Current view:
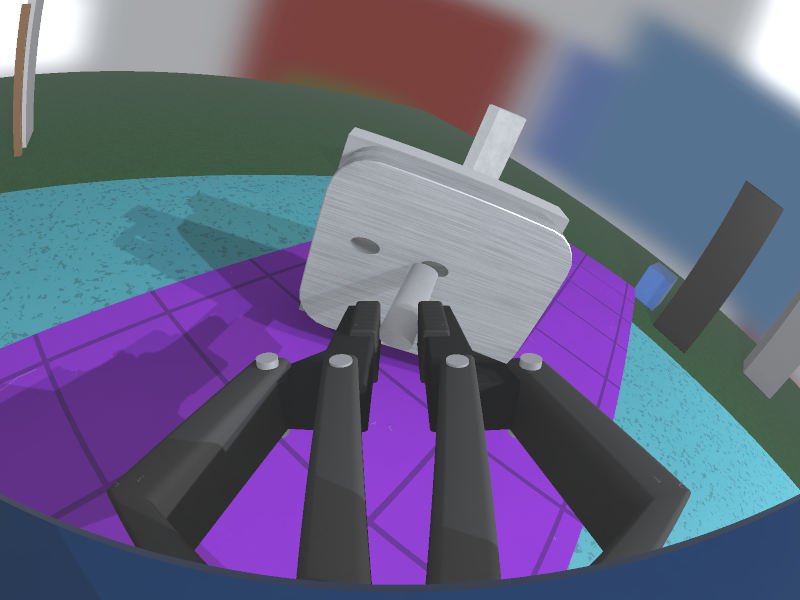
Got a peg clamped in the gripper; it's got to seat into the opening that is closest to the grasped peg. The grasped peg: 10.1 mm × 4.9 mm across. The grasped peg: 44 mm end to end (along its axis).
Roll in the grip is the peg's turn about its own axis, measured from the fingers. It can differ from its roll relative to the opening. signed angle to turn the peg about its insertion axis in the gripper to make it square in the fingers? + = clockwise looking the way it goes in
-19°

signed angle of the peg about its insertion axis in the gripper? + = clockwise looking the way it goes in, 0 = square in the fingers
+19°

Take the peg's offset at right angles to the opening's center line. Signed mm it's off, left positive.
3 mm

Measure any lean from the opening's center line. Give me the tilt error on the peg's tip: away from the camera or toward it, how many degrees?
Away from the camera, 5°

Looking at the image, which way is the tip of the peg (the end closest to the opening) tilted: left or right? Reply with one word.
right

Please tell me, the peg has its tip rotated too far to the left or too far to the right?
Too far to the right.

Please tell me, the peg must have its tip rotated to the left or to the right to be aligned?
To the left.
